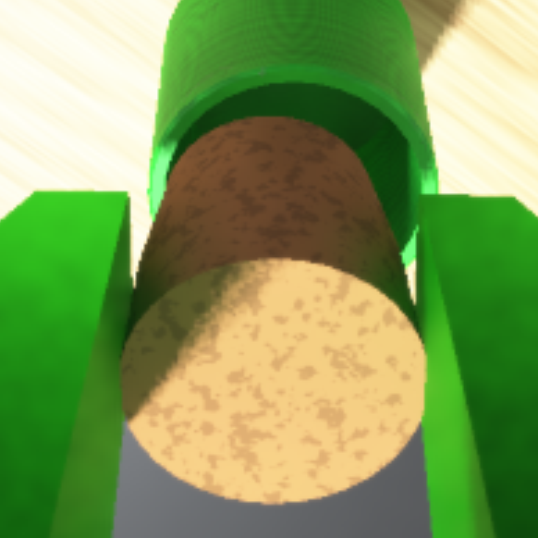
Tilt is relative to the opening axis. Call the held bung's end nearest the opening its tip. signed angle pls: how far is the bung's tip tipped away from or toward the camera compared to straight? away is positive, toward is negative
-3°

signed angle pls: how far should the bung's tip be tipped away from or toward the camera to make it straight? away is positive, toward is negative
+3°

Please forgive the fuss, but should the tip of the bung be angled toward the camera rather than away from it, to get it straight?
No

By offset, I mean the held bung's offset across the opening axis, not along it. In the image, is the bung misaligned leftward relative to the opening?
Yes

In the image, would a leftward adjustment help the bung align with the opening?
No
